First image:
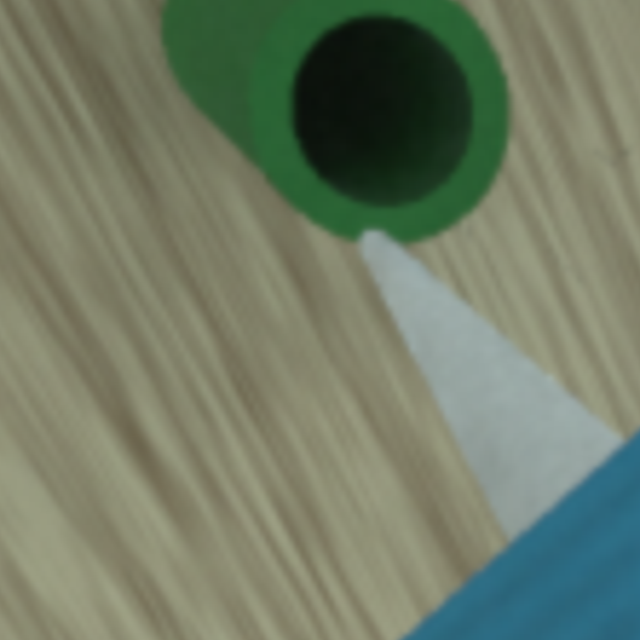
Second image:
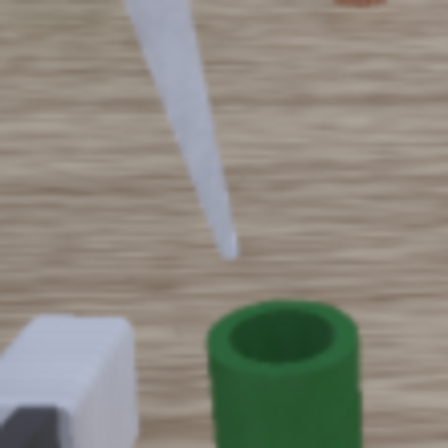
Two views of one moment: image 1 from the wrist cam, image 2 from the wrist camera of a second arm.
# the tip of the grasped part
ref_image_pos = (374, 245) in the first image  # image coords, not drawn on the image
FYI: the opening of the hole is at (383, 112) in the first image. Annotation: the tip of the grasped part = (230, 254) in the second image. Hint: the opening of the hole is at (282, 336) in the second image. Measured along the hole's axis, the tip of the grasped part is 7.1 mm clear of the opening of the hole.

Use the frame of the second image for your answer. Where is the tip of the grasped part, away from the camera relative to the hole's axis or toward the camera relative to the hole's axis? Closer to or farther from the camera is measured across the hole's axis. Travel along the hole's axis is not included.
Away

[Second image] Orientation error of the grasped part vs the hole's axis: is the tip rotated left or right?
Right

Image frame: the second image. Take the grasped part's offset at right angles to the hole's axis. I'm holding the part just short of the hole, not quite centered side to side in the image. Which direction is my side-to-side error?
Leftward.

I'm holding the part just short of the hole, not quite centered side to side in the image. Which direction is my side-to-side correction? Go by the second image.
Rightward.
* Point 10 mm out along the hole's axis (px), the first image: (414, 131)
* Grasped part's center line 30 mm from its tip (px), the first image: (535, 450)
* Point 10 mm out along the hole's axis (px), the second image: (277, 248)
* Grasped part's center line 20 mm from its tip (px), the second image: (177, 73)
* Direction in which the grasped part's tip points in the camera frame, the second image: [0.19, 0.84, 0.51]
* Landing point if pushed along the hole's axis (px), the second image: (234, 315)
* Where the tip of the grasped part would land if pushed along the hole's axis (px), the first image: (355, 227)

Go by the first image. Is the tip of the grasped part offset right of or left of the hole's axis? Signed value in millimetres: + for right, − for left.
-2.2
